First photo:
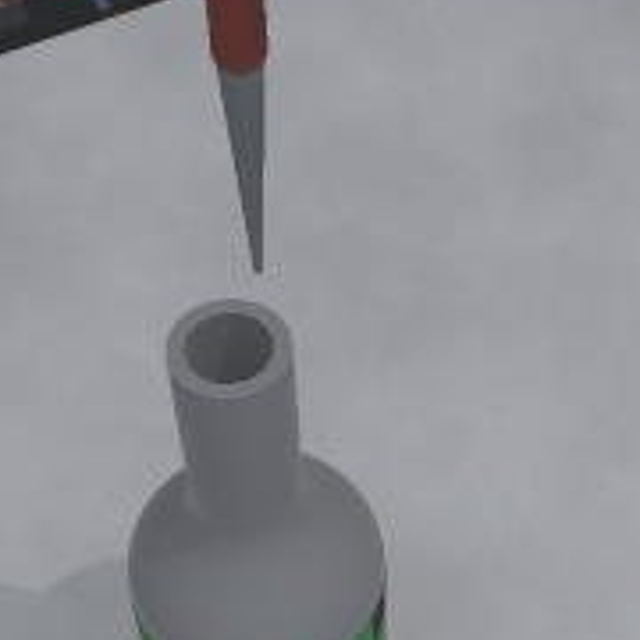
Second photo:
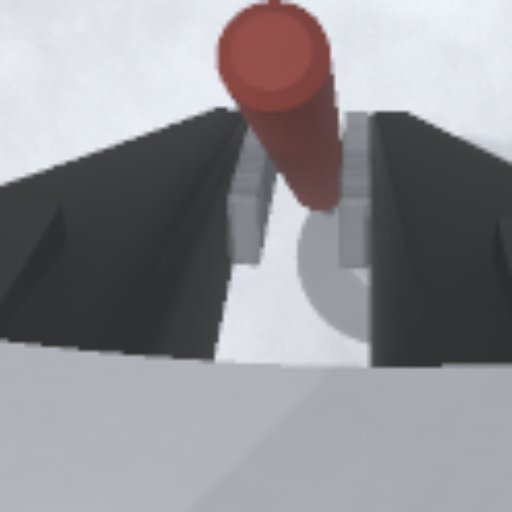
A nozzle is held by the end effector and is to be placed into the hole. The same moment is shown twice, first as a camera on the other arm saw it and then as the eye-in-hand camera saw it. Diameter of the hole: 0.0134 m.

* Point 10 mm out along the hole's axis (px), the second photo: (399, 234)
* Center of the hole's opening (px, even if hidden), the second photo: (397, 238)
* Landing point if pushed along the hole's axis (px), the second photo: (335, 228)
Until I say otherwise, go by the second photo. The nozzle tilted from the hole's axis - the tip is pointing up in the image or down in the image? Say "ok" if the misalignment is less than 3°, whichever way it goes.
ok
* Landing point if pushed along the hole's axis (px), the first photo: (271, 400)
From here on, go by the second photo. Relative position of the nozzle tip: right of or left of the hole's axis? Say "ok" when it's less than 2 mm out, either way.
Left
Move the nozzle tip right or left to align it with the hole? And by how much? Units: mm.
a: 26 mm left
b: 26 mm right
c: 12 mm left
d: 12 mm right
d
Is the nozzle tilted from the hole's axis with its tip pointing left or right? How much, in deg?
0°
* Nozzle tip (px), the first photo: (258, 271)
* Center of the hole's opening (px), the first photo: (228, 347)
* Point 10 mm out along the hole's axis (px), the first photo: (223, 304)
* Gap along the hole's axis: 29 mm
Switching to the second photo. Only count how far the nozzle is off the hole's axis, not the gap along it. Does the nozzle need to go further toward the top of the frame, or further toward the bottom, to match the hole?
Further toward the bottom
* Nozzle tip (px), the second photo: (330, 213)
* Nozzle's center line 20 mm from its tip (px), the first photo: (249, 163)
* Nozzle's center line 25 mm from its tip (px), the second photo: (324, 195)
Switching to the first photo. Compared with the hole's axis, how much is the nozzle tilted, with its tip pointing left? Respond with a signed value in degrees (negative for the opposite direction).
1
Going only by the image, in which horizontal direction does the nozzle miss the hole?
Rightward
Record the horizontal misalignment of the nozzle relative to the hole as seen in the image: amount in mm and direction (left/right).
5 mm right
